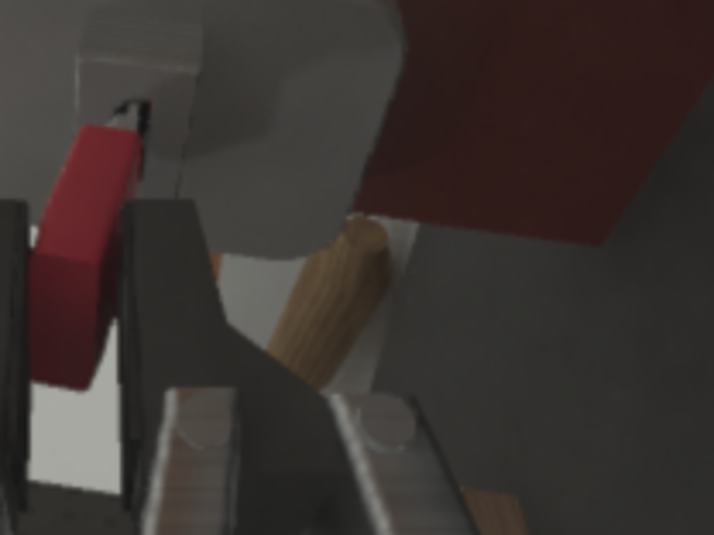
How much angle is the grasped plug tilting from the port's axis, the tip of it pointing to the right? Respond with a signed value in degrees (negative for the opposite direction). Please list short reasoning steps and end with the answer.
Tip at (118, 158)
30 mm back along its center line: (72, 293)
If it were straight, that would be at (91, 327)
The difference has a component of 23.3 px to the left
At about 8.99 px/mm, that's 23.3 / 8.99 = 2.6 mm
Its rear end leans asin(2.6 / 30) = 5° that way, so its tip points to the right
=> 5

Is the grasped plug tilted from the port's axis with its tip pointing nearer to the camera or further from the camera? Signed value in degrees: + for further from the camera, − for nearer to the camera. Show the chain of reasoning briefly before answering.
If it were straight, the grasped plug would be seen about 40° from end-on
It's seen about 31° from end-on
Its rear end leans 40 - 31 = 9° nearer to the camera, so its tip points further from the camera
=> 9

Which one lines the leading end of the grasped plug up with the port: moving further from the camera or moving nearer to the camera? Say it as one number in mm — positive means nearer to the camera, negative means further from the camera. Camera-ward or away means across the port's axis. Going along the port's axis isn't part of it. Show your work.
Tip at (118, 158), port at (129, 139)
Gap along the axis ≈ 4.4 mm
Pushed straight in, it lands at (121, 139)
Its miss has a component of 0.5 px further from the camera
Scale that way ≈ 5.46 px/mm
Offset = 0.5 / 5.46 = 0.1 mm
=> 0.1

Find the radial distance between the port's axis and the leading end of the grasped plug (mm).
1.0
